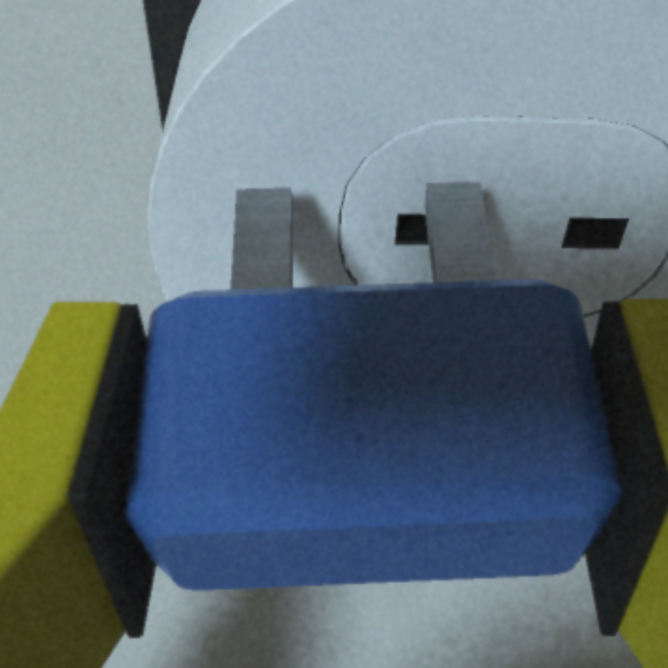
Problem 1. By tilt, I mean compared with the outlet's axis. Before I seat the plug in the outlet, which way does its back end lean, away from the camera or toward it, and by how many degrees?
Away from the camera, by 8 degrees.
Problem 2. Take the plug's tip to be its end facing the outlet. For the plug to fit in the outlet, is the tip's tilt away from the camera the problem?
No
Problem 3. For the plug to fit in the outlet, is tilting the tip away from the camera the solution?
Yes
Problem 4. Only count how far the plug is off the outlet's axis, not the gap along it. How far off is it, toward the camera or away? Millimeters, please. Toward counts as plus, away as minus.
+12.5 mm
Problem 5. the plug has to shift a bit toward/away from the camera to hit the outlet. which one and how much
away, 12.5 mm
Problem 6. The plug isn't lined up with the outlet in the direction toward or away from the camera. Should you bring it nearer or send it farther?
Farther
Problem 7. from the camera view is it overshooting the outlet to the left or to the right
to the left
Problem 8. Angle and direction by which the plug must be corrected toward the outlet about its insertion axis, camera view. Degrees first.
3° clockwise
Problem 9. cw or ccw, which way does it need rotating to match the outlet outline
cw
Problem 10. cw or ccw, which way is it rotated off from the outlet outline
ccw
